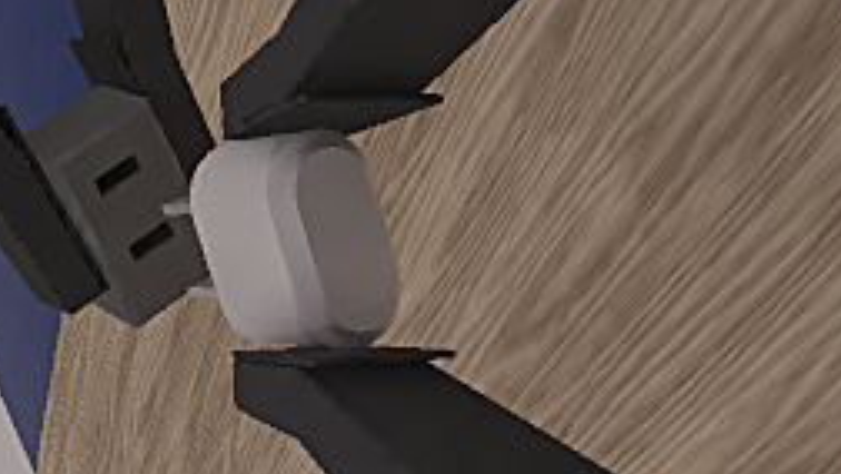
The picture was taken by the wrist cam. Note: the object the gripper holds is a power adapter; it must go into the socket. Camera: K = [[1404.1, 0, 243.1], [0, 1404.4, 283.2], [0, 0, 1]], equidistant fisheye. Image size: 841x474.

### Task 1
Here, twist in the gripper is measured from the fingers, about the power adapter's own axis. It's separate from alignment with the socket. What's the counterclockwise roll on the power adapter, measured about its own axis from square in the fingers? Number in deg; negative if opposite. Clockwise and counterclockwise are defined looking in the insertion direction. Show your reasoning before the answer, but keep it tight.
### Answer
Across its tip, its midline runs from (178, 198) to (207, 289)
Square in the fingers, that would run from (191, 196) to (194, 292)
So it's rolled about 18° counterclockwise
Answer: 18

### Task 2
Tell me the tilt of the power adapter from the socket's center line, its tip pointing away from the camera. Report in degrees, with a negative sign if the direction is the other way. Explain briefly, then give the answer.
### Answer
Tip at (193, 244)
30 mm back along its center line: (303, 241)
If it were straight, that would be at (306, 295)
The difference has a component of 20.4 px toward the camera
At about 6.16 px/mm, that's 20.4 / 6.16 = 3.3 mm
Its back end leans asin(3.3 / 30) = 6° that way, so its tip points away from the camera
Answer: 6

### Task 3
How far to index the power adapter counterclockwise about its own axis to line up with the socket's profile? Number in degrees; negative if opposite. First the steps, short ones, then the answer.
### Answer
Across its tip, its midline runs from (178, 198) to (207, 289)
Matched to the socket, that would run from (168, 204) to (216, 283)
So it's rolled about 15° clockwise
Answer: 15

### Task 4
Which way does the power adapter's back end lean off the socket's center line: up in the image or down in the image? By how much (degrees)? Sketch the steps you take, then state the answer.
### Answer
Tip at (193, 244)
30 mm back along its center line: (303, 241)
If it were straight, that would be at (306, 295)
The difference has a component of 48.2 px up in the image
At about 7.72 px/mm, that's 48.2 / 7.72 = 6.2 mm
Its back end leans asin(6.2 / 30) = 12° that way, so its tip points down in the image
Answer: 12 degrees up

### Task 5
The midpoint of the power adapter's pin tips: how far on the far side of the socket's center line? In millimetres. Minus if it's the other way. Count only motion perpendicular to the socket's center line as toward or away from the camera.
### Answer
2.1

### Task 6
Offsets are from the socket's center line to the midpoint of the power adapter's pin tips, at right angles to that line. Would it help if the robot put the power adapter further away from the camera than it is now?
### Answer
No

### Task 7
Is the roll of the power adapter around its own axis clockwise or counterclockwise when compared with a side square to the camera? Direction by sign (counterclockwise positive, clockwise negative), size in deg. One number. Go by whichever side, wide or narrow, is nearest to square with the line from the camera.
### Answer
18

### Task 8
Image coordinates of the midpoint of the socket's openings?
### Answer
(135, 208)

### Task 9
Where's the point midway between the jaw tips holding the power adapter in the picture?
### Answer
(288, 243)

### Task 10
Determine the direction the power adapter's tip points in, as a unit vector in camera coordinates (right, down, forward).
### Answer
[-0.51, -0.01, 0.86]

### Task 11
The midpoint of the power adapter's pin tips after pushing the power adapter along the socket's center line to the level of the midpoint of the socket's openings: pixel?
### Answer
(141, 221)
